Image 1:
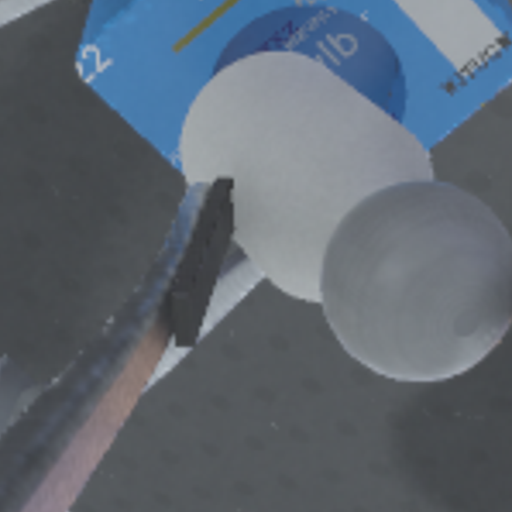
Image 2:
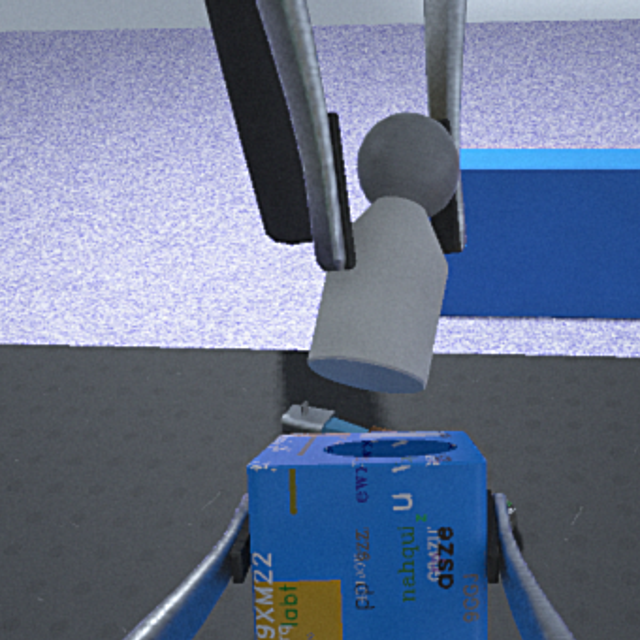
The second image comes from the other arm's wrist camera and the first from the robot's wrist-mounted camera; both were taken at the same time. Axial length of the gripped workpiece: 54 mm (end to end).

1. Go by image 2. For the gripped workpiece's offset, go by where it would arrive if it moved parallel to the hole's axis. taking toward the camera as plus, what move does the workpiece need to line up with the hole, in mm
-4 mm
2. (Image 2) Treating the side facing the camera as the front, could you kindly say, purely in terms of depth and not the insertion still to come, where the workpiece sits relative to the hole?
In front of it
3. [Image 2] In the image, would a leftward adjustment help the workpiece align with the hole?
No
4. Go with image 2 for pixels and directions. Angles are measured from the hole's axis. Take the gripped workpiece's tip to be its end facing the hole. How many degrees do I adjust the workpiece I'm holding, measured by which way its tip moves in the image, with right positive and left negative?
12°
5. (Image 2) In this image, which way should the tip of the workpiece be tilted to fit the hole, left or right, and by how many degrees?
Right, 12 degrees
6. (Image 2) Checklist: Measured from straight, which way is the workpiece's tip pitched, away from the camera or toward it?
The tip is pitched 16° toward the camera.
